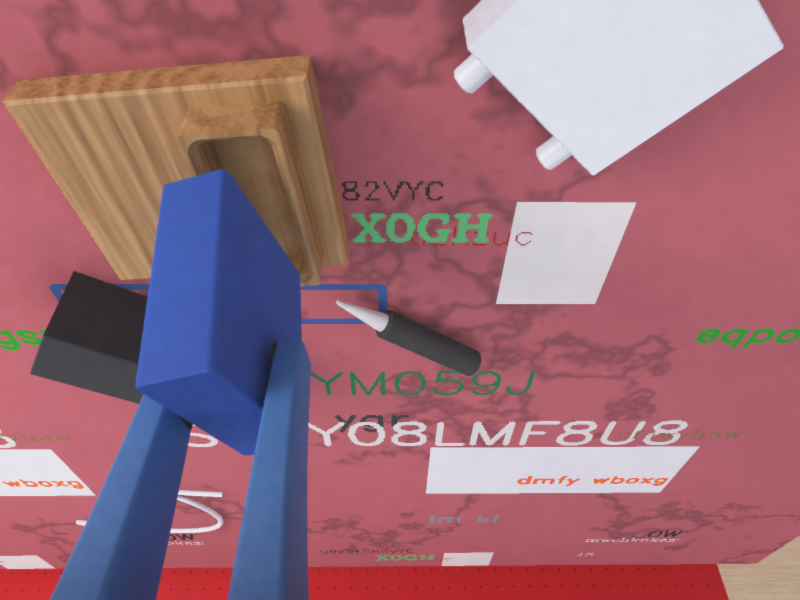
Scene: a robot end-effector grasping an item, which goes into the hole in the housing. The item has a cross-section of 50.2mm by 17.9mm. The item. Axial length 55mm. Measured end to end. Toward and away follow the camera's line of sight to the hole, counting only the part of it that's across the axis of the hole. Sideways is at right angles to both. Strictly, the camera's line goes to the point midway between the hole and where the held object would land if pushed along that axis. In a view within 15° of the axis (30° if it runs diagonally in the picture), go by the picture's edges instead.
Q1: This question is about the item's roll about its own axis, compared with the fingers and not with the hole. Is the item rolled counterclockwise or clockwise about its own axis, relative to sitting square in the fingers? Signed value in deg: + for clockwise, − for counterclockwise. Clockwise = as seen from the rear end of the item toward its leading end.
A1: -9
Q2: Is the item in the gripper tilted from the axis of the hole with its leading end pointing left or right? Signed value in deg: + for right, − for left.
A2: -8
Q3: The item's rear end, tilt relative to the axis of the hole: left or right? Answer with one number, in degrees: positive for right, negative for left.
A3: 8
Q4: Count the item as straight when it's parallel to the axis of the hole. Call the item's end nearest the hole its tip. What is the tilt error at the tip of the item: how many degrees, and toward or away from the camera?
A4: 5° toward the camera
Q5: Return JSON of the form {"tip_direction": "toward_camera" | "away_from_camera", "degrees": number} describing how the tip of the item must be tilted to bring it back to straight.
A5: {"tip_direction": "away_from_camera", "degrees": 5}
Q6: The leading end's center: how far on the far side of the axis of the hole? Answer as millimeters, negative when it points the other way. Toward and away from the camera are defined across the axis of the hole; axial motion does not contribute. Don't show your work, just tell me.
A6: 1.7
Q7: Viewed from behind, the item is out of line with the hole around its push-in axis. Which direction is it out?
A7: Counterclockwise
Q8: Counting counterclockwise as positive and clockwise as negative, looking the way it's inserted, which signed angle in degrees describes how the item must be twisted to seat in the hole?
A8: -9°
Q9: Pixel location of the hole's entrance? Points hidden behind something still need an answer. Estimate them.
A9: (257, 220)
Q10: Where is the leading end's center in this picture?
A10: (239, 235)
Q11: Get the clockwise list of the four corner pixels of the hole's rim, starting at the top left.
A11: (192, 147), (268, 141), (309, 278), (248, 282)
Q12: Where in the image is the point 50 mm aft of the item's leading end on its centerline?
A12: (232, 399)
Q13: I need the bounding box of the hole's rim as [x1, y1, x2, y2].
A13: [192, 141, 309, 282]
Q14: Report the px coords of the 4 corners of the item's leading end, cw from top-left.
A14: (162, 185), (225, 168), (300, 275), (250, 287)
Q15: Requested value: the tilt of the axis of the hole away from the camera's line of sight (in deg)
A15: 44°
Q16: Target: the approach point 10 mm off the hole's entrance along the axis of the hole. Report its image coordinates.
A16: (252, 244)
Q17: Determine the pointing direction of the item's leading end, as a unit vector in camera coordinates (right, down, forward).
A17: [-0.11, -0.84, 0.53]
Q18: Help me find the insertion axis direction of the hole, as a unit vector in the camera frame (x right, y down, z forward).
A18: [-0.01, -0.76, 0.65]
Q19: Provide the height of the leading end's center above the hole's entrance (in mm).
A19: 6.1 mm
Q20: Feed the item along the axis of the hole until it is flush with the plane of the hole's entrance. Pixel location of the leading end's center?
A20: (242, 221)
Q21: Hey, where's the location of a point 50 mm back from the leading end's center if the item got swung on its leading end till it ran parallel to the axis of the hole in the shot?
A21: (202, 387)
